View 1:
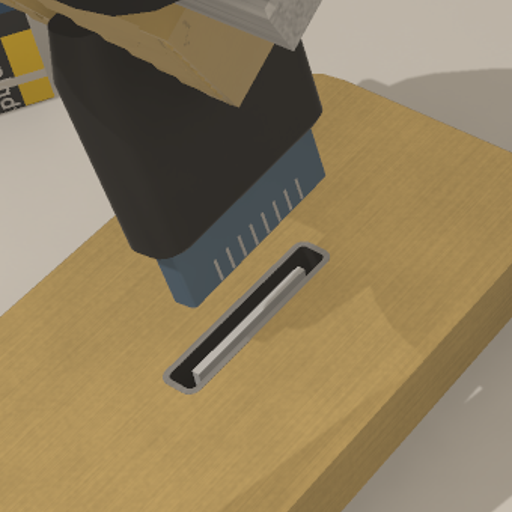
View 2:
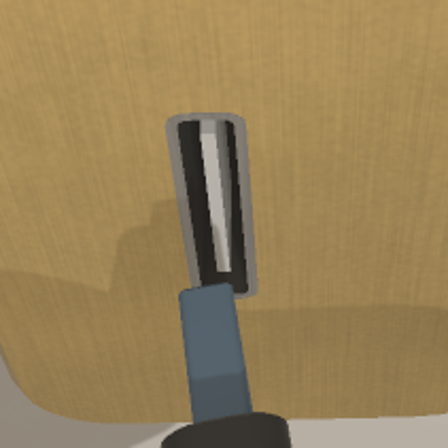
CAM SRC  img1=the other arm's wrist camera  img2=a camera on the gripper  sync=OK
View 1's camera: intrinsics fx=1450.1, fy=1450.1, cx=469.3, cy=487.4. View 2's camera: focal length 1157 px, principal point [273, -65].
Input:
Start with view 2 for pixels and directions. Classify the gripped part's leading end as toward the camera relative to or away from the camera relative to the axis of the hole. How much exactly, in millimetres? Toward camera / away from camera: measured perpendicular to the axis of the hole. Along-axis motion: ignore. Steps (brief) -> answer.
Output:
View 2: leading end at [221, 366], hole at [216, 216]
View 1: leading end at [252, 237], hole at [248, 315]
Let g be the gap along the axis, d the offset away from view 2's camera, and s the offset to the right in view 2
s ≈ 0.6 mm
In view 2 it looks 12.4 mm out along the axis: 0.87 g + 0.49 d = 12.4
In view 1 it looks 3.3 mm across the axis (right is positive): 0.81 d - 0.58 s = 3.3
Solving: g = 11.7 mm, d = 4.5 mm
Final answer: 4.5 mm away

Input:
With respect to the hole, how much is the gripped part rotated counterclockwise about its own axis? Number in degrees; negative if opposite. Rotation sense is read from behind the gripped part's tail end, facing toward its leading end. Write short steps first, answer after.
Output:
Across its leading end, its midline runs from [196, 371] to [245, 362]
Matched to the hole, that would run from [196, 370] to [245, 362]
So it's rolled about 2° counterclockwise
Final answer: 2

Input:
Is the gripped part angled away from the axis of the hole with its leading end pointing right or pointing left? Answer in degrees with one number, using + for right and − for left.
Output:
-8

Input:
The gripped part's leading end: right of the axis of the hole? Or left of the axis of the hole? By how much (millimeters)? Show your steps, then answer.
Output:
Leading end at [221, 366], hole at [216, 216]
Gap along the axis ≈ 11.7 mm
Pushed straight in, it lands at [223, 241]
Its miss has a component of 7.1 px right
Scale that way ≈ 11.09 px/mm
Offset = 7.1 / 11.09 = 0.6 mm
Final answer: 0.6 mm right
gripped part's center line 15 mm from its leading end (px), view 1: [220, 150]
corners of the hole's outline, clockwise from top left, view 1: [166, 377], [301, 244], [325, 256], [191, 391]
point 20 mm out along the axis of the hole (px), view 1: [222, 213]
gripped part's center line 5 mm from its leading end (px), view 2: [229, 425]
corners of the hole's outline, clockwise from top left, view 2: [176, 120], [233, 118], [248, 293], [202, 295]
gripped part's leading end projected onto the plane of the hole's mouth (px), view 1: [266, 294]

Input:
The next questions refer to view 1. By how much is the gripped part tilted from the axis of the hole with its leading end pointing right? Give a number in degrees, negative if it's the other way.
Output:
6

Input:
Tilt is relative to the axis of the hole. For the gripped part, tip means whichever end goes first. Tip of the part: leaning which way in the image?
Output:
Right

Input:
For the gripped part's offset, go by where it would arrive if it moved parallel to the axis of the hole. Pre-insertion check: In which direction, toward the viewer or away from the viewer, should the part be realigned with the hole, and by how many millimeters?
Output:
Toward the viewer, 3.2 mm
